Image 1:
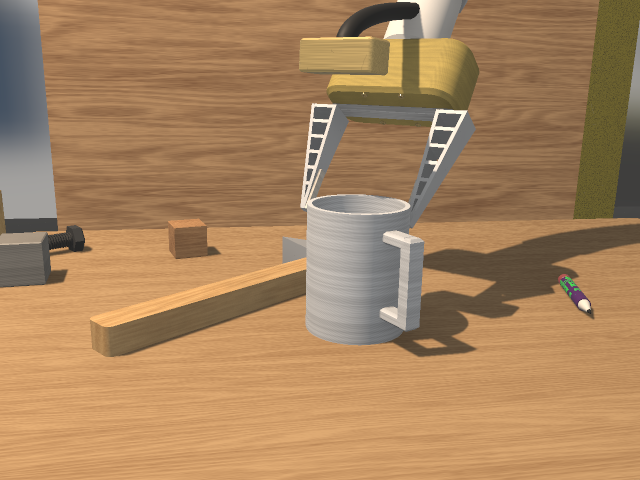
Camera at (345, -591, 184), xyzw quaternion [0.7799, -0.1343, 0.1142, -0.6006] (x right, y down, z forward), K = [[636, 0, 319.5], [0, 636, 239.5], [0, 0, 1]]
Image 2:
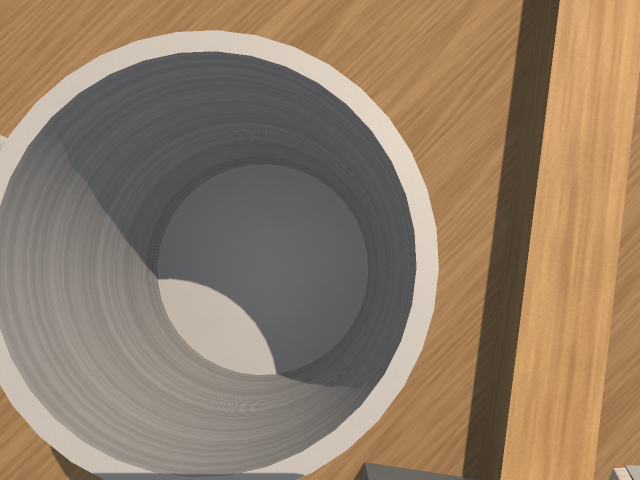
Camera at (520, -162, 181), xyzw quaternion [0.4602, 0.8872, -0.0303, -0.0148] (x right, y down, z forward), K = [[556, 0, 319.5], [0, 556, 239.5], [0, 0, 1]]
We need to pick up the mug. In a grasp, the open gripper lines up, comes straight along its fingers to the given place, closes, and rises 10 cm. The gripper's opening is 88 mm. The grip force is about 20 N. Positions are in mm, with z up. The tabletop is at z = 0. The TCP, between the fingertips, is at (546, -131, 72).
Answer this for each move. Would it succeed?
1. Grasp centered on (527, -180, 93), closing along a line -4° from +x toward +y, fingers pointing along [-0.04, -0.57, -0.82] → Yes.
